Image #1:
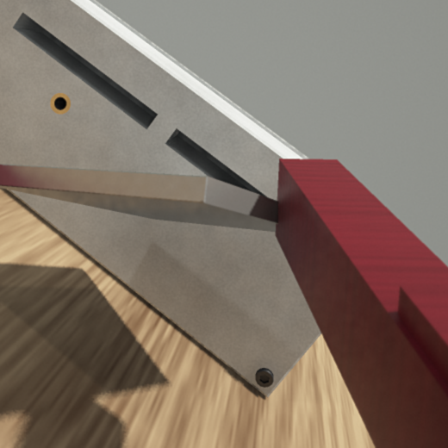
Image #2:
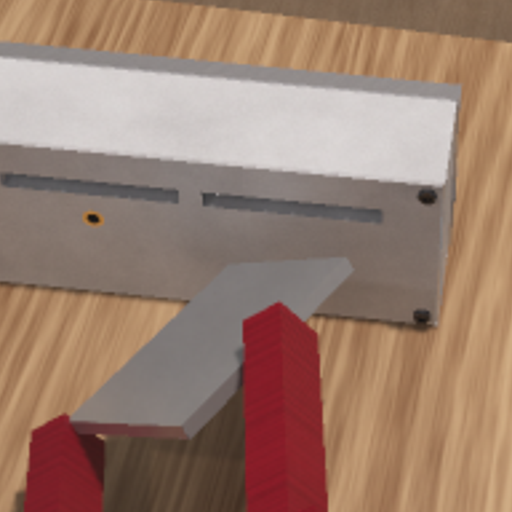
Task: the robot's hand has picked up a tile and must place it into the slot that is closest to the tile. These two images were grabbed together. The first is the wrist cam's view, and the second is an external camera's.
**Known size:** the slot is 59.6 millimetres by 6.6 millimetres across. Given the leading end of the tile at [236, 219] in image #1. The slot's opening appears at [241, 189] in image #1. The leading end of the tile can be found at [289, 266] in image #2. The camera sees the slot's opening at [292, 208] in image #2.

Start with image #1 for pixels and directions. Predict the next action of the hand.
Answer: Swing the tile's back end 22° to the right and 17° toward the bottom of the picture, pivoting on its leading end. Roll it 35° clockwise, as seen from its back end. Move the tile 1 mm to the right and 6 mm toward the top of the picture. Then slide it straight in.
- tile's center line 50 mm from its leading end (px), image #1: [152, 198]
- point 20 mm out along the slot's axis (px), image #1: [239, 201]
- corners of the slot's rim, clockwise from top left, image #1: [176, 128], [321, 237], [308, 253], [165, 143]
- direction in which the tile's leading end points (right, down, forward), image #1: [0.53, 0.24, 0.81]
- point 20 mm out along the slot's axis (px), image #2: [282, 253]
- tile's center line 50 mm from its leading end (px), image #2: [188, 366]
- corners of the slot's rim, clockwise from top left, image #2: [201, 192], [383, 210], [382, 224], [202, 206]
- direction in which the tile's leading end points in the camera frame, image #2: [0.55, -0.53, 0.65]
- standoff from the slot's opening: 21 mm
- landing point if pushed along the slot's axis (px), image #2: [300, 219]
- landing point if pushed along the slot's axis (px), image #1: [239, 206]
